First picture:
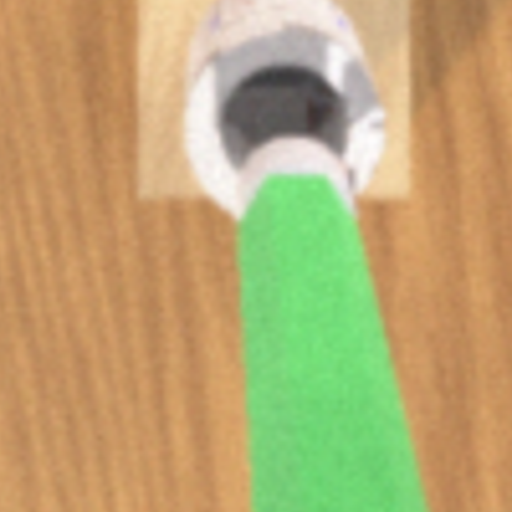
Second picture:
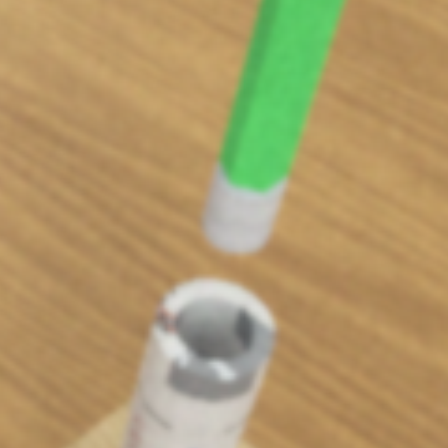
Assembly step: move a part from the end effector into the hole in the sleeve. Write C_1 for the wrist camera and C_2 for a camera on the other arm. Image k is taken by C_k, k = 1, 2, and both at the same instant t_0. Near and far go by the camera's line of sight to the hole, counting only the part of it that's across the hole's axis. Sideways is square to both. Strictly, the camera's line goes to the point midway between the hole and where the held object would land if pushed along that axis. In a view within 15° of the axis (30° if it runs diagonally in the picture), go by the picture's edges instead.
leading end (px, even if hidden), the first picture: (292, 191)
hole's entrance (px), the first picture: (284, 129)
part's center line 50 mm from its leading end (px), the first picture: (316, 355)
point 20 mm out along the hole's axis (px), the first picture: (291, 173)
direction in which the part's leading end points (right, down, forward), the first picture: [0.00, -0.10, 1.00]
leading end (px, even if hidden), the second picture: (233, 231)
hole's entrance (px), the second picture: (214, 328)
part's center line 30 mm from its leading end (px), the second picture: (283, 63)
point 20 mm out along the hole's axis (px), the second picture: (243, 235)
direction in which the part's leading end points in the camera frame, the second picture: [0.01, 0.59, 0.81]
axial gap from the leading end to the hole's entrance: 20 mm
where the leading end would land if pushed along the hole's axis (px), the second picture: (206, 321)
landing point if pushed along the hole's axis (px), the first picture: (285, 146)
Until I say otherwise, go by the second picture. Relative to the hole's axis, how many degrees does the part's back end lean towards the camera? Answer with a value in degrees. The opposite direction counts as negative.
0
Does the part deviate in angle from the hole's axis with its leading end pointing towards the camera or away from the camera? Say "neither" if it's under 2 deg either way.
neither
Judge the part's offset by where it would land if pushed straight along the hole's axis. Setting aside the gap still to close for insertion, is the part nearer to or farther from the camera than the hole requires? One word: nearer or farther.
farther
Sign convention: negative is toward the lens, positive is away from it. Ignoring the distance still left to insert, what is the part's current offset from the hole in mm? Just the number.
1
